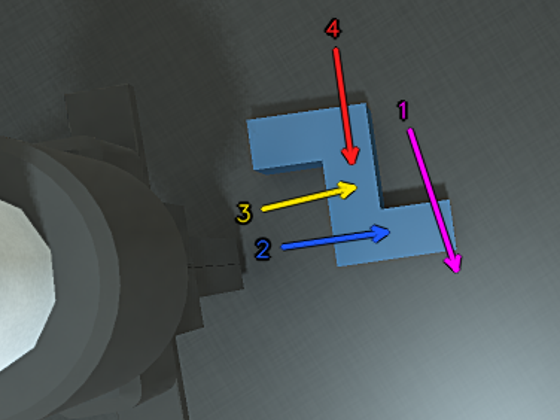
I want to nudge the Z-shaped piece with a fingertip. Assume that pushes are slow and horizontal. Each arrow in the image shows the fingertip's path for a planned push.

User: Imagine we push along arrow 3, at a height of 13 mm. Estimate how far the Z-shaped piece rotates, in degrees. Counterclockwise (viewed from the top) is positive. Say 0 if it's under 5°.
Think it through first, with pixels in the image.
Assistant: The push goes from (263, 208) to (353, 187).
In the image, it goes mostly right.
The center of mass is at (354, 186).
The push's line passes through the center of mass.
Pushing right, through the center of mass, slides it with almost no turn.
Answer: 0
